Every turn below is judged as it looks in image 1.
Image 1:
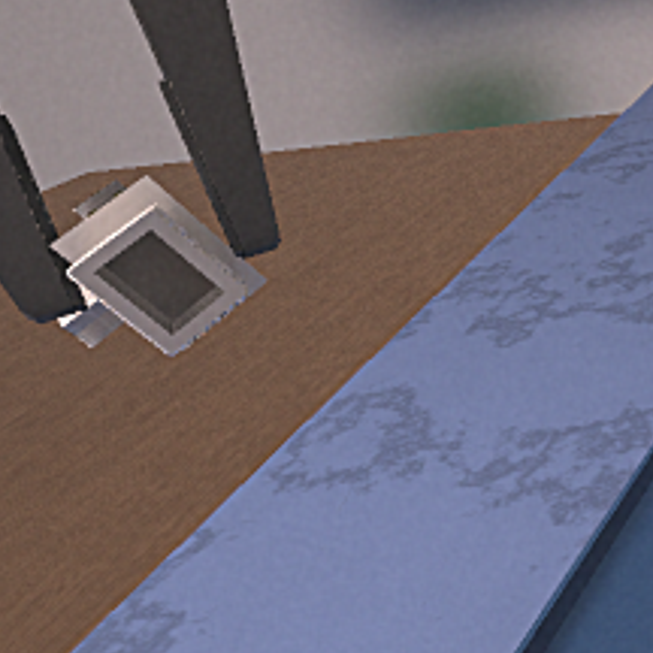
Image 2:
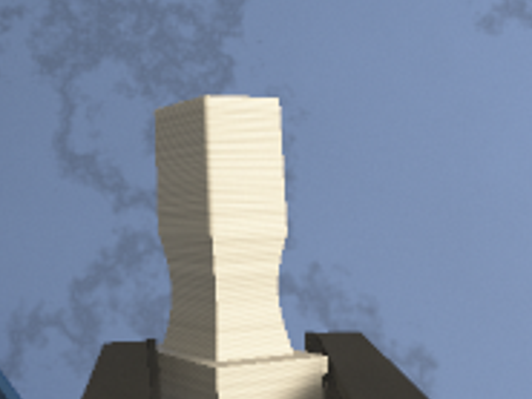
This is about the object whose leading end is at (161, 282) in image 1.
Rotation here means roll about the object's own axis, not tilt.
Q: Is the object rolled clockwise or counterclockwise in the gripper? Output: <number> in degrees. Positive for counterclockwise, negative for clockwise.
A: 24
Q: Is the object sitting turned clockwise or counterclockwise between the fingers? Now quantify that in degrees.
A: counterclockwise, 24°
